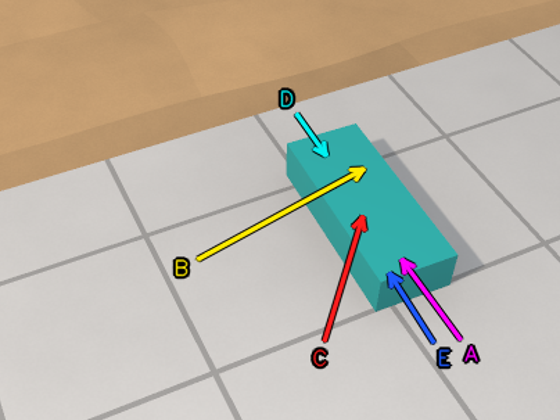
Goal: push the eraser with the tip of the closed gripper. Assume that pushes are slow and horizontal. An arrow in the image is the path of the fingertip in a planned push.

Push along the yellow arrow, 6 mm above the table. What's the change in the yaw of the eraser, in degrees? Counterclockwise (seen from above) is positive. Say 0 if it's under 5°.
-41

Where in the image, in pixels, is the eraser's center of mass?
(365, 211)

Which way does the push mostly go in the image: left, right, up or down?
right

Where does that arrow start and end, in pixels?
From (198, 258) to (363, 169)
